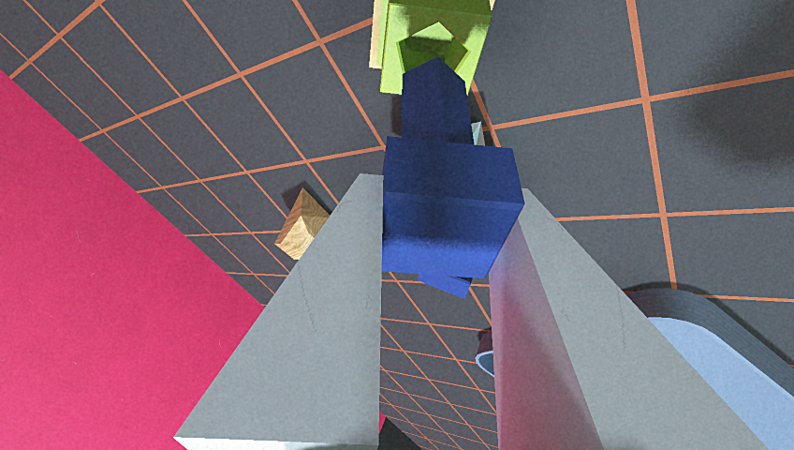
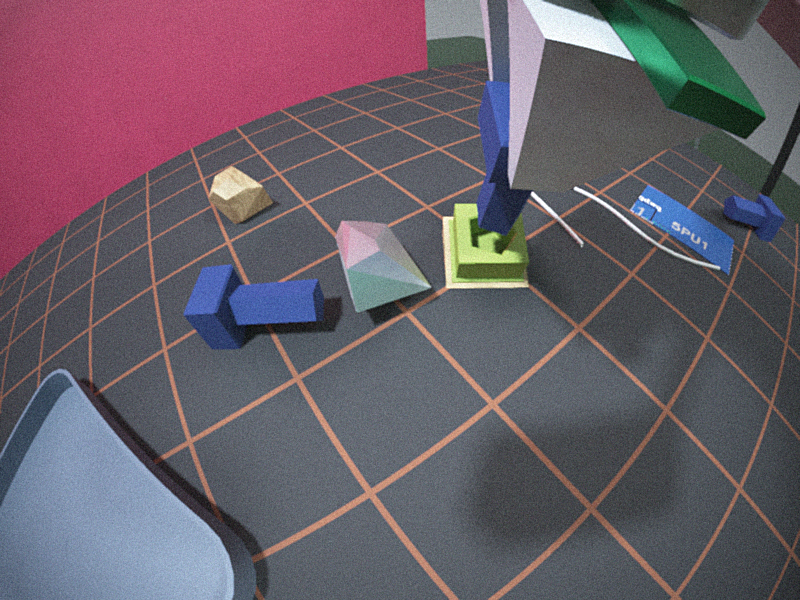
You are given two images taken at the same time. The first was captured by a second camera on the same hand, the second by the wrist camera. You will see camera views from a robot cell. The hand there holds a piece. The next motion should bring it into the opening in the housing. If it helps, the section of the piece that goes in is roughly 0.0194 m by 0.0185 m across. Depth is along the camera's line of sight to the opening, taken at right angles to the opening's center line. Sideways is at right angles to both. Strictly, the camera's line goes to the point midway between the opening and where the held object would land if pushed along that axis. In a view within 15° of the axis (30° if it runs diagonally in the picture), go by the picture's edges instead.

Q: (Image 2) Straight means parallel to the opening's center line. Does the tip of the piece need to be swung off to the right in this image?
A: Yes.
